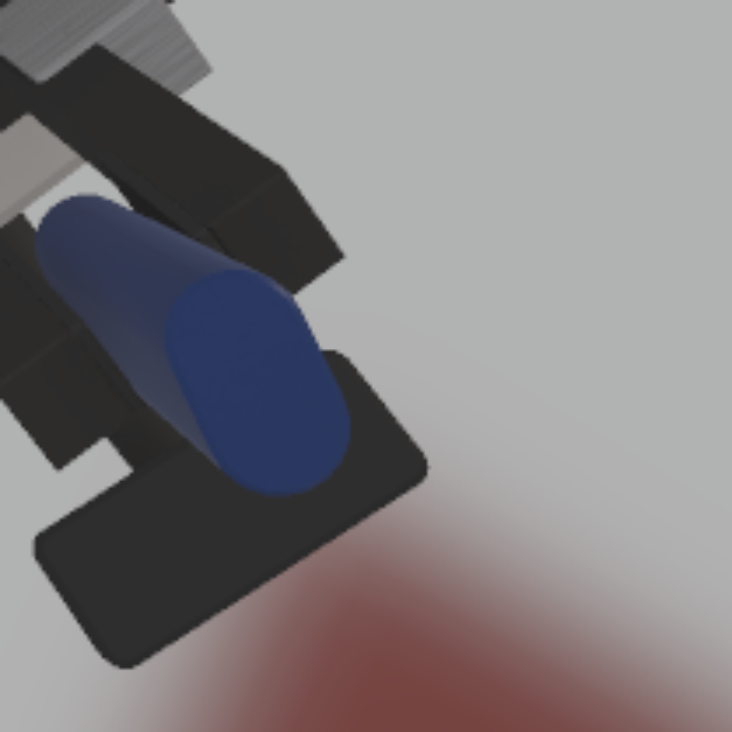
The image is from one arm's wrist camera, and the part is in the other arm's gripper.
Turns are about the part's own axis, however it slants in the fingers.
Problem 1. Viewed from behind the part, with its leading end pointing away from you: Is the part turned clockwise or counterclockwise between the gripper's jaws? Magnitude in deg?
counterclockwise, 13°
